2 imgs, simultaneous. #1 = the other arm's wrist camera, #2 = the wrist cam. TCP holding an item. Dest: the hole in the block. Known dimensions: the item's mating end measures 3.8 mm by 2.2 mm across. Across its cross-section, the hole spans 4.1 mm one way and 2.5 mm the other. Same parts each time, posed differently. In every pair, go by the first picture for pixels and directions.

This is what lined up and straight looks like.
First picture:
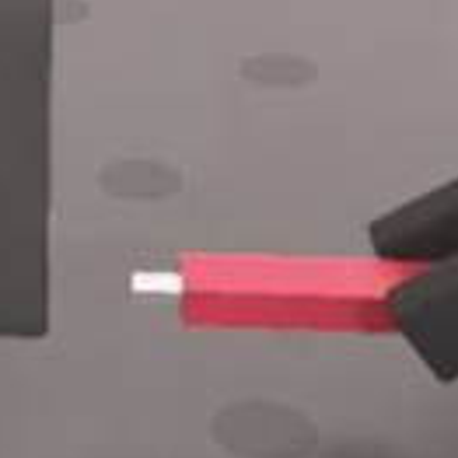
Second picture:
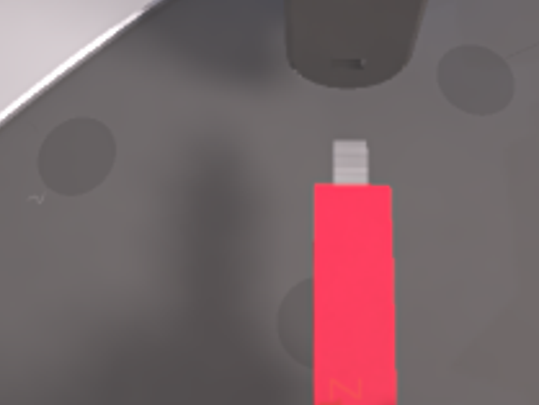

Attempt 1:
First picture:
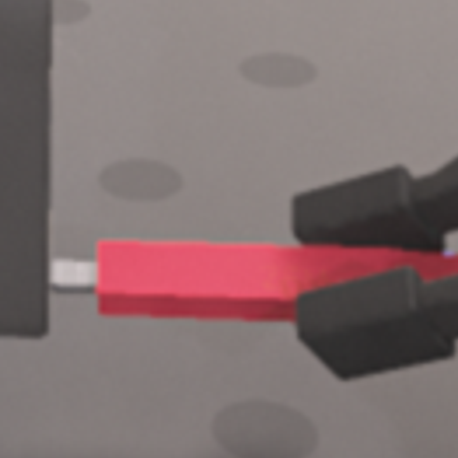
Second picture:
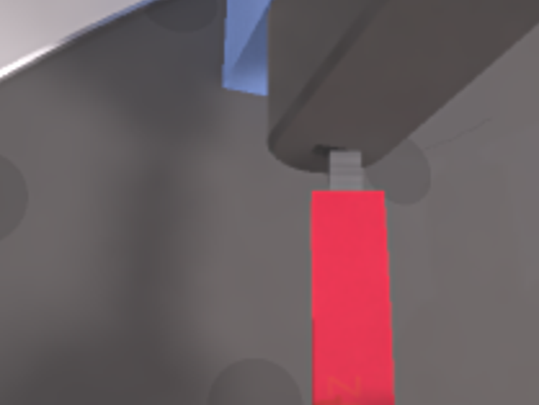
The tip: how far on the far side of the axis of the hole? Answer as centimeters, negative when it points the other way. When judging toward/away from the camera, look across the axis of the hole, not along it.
+0.17
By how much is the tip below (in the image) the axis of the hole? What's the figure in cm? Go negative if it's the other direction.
-0.12
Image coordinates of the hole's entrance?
(49, 285)

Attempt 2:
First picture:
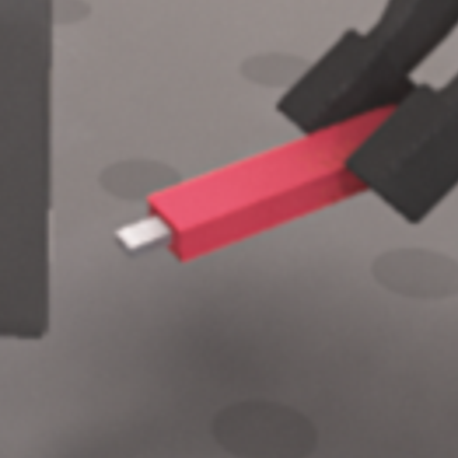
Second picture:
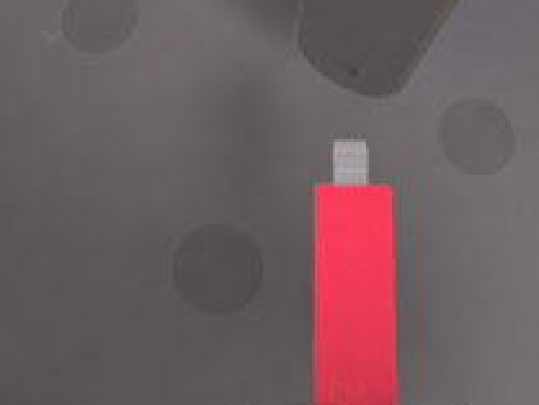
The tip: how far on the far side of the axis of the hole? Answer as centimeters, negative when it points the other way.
+0.31
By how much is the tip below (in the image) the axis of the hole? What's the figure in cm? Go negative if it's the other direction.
-0.57
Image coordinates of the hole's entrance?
(49, 285)

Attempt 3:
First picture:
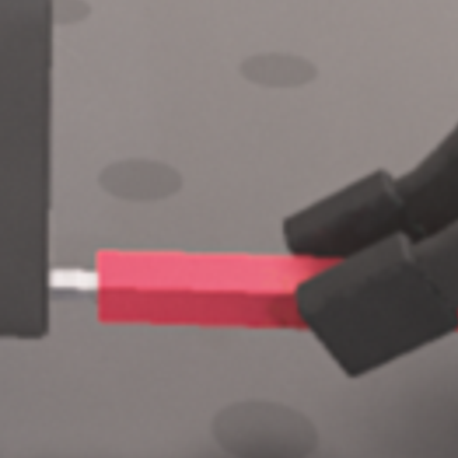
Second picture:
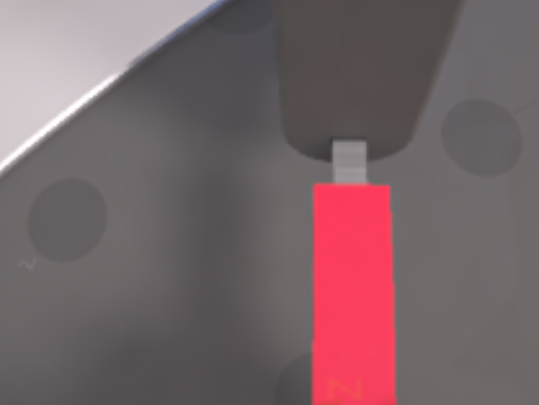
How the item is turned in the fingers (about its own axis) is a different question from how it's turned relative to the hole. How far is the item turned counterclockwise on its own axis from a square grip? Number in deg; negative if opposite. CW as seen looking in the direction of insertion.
0
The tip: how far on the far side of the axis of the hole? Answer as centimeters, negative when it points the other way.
+0.01
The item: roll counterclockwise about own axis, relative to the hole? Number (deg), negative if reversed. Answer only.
0
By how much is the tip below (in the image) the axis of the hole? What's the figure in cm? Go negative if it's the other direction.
-0.01
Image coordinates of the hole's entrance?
(49, 285)
